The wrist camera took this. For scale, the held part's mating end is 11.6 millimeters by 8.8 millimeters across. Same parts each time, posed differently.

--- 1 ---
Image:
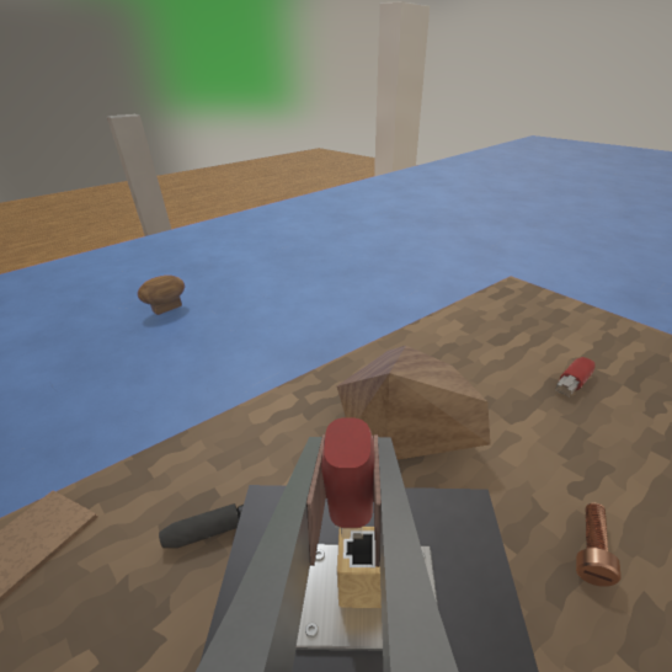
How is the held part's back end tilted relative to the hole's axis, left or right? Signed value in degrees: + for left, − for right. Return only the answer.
1.1

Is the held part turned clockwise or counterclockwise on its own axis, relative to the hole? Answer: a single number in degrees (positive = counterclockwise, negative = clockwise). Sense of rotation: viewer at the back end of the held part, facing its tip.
0.0
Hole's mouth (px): (362, 548)
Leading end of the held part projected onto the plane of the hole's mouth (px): (352, 547)
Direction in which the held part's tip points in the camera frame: [0.00, 0.62, 0.78]
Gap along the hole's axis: 16.7 mm

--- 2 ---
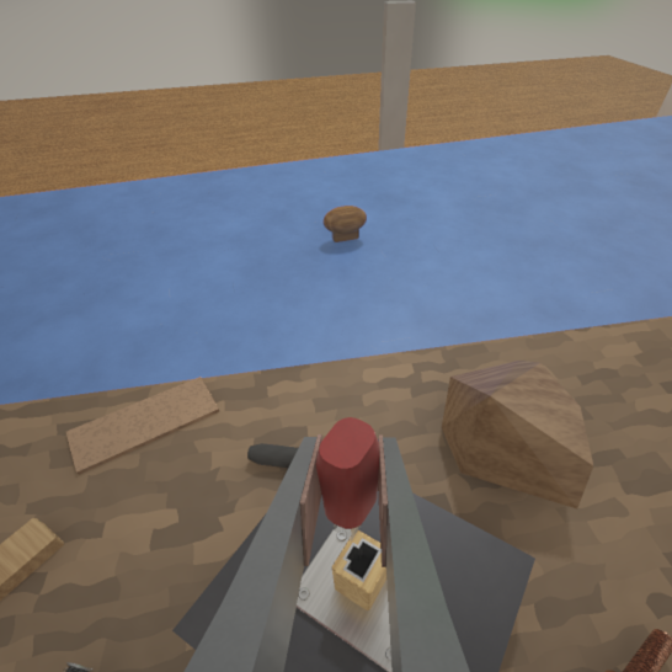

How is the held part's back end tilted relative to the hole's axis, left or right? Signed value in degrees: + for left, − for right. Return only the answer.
1.0

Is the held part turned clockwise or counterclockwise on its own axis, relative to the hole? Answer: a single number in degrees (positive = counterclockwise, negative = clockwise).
0.3
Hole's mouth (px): (362, 559)
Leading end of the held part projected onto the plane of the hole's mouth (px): (352, 552)
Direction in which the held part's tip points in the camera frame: [0.00, 0.62, 0.78]
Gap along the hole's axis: 29.9 mm

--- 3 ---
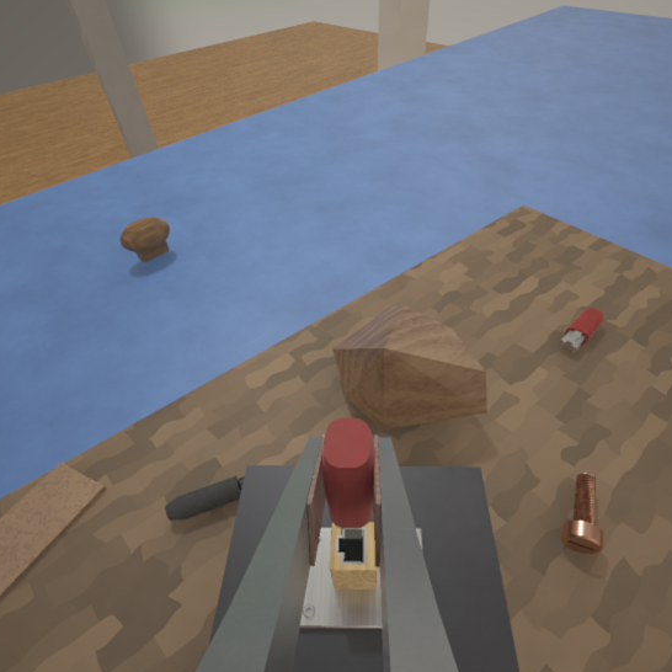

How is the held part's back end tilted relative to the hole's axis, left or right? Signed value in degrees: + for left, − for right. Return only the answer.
0.0

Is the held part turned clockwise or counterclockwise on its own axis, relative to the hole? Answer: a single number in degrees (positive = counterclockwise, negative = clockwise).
0.0
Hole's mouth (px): (353, 545)
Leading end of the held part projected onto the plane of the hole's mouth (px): (353, 545)
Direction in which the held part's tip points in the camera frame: [0.00, 0.62, 0.78]
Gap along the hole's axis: 23.3 mm

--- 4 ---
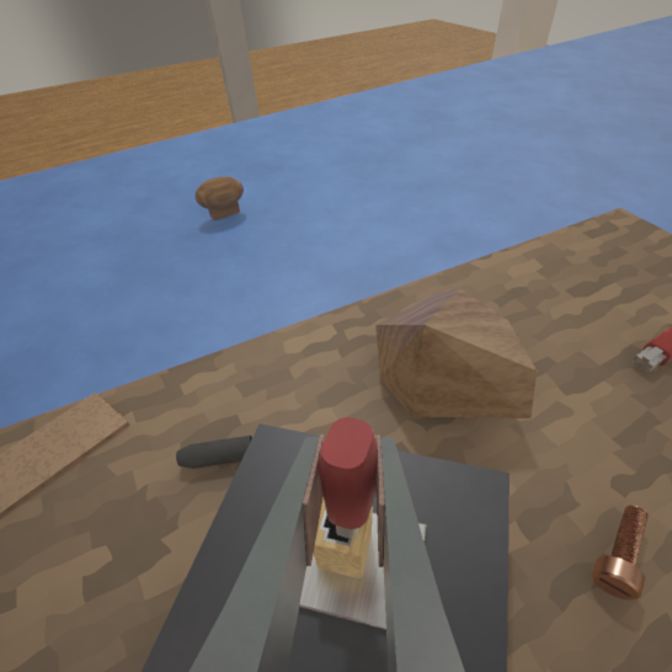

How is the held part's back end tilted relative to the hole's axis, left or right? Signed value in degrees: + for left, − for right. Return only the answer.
0.0

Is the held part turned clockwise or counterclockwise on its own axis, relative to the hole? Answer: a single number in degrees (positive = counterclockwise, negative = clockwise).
-4.5
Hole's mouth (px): (341, 523)
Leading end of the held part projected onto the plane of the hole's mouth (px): (352, 524)
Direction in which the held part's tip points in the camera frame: [0.00, 0.62, 0.78]
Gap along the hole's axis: 2.6 mm

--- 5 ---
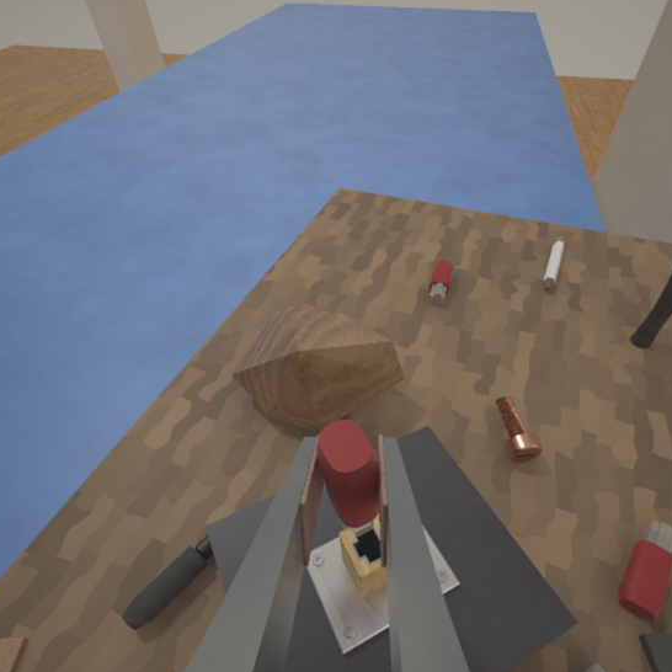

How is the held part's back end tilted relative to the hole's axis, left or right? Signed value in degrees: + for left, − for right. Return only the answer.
2.6

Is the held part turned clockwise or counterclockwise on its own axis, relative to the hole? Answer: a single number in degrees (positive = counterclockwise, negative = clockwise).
0.6
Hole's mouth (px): (370, 543)
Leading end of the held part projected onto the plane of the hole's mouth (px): (357, 538)
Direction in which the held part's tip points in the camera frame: [0.05, 0.59, 0.81]
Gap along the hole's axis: 18.4 mm

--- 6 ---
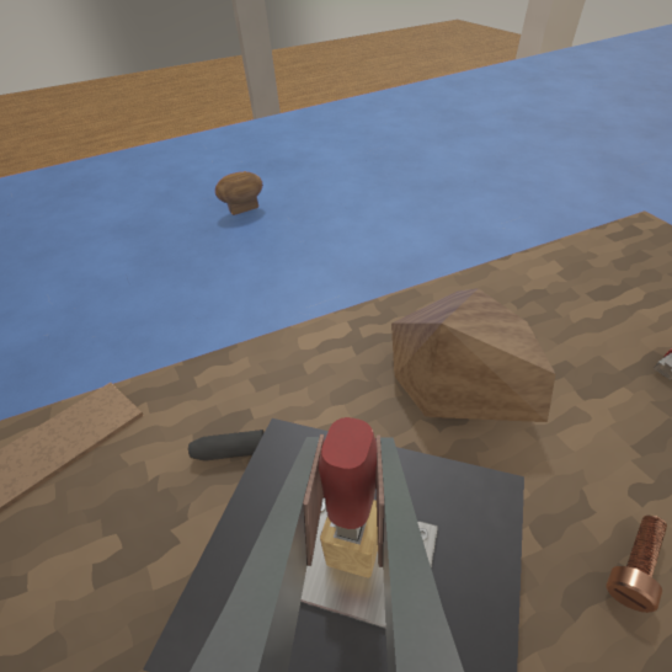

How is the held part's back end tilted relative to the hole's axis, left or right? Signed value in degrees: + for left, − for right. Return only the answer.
-0.1

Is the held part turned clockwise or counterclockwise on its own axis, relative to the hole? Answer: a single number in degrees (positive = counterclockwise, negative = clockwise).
0.0
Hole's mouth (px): (352, 520)
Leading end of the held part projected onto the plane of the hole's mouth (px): (352, 521)
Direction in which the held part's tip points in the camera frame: [0.00, 0.62, 0.78]
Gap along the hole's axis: 0.2 mm

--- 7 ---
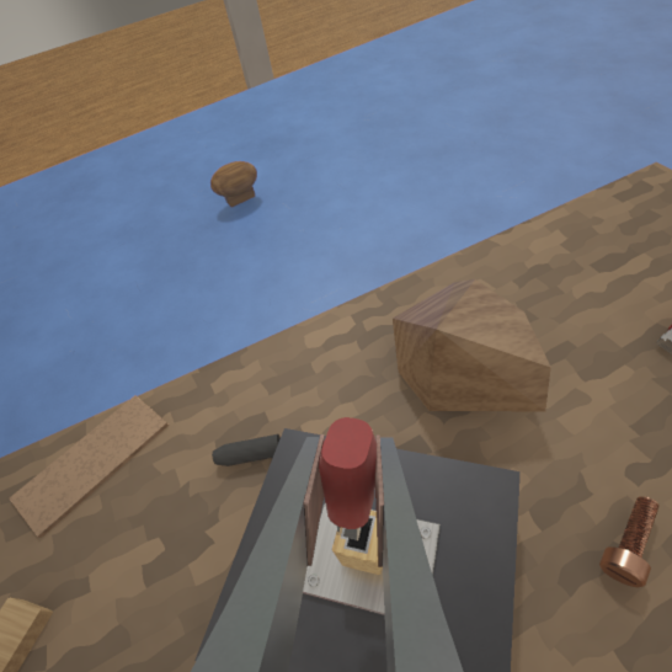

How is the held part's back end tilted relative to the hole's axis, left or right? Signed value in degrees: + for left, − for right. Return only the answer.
-4.6

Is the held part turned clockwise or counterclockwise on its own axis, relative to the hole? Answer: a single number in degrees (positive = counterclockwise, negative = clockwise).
0.3
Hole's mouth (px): (359, 532)
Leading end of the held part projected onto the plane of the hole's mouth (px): (358, 537)
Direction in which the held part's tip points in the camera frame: [0.00, 0.62, 0.78]
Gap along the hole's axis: 21.1 mm

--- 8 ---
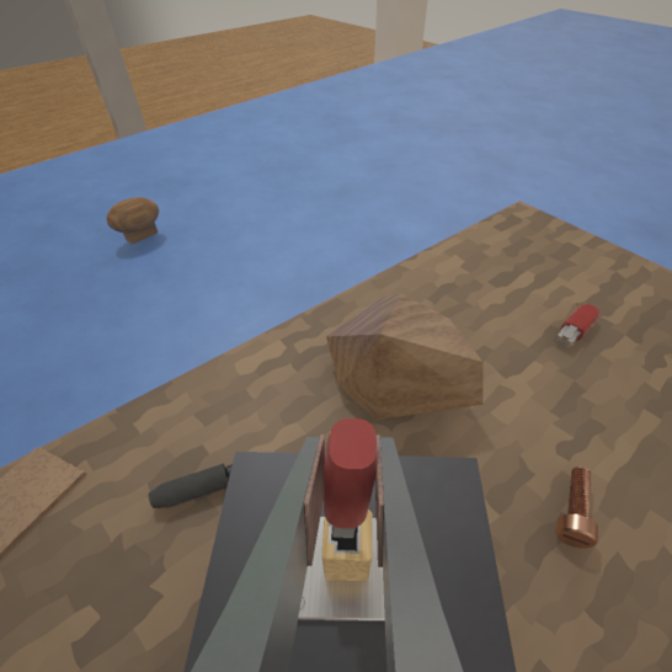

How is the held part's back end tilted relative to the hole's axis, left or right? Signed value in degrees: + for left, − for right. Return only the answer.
-2.8

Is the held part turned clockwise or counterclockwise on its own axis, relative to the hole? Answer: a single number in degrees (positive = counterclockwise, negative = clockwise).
0.0
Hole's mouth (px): (347, 533)
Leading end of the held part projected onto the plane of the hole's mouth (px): (343, 535)
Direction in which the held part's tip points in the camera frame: [-0.08, 0.61, 0.79]
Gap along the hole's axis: 14.2 mm
